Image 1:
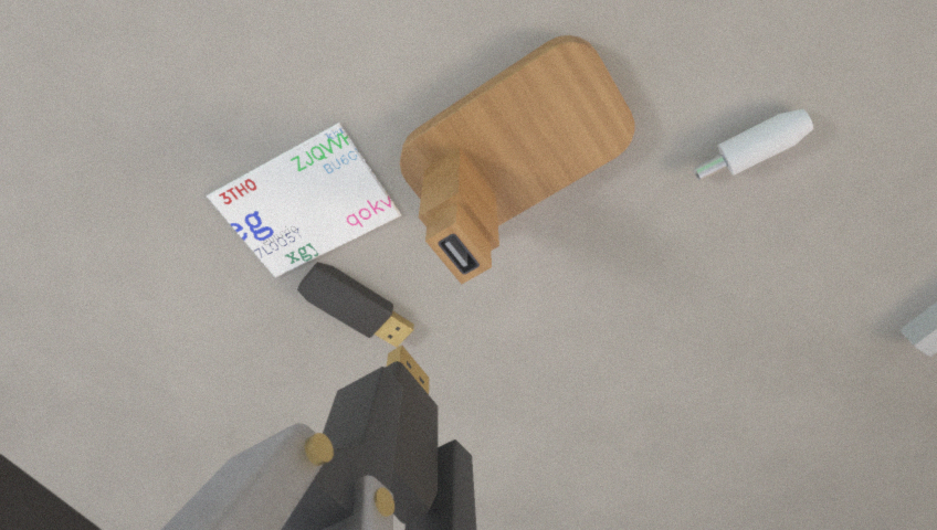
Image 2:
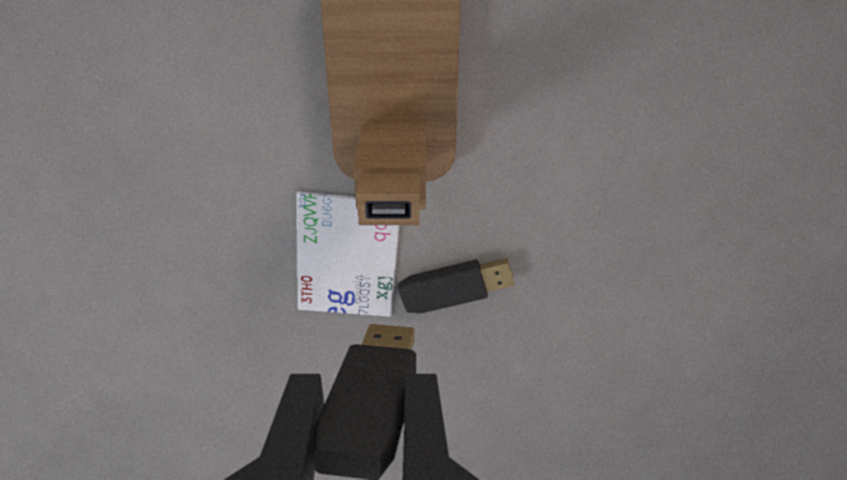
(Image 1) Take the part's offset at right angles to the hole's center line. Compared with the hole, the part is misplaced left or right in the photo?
Left
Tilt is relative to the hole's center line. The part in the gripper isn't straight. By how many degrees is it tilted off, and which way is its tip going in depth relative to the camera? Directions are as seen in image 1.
11°, tip away from the camera
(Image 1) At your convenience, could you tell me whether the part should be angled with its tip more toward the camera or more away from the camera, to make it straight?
Toward
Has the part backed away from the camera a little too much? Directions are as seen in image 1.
Yes
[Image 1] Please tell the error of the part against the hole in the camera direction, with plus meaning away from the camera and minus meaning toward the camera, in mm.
+11.9 mm
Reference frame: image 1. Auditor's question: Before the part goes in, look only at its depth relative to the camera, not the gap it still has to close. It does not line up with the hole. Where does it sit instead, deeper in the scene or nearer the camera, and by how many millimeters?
Deeper in the scene, 11.9 mm
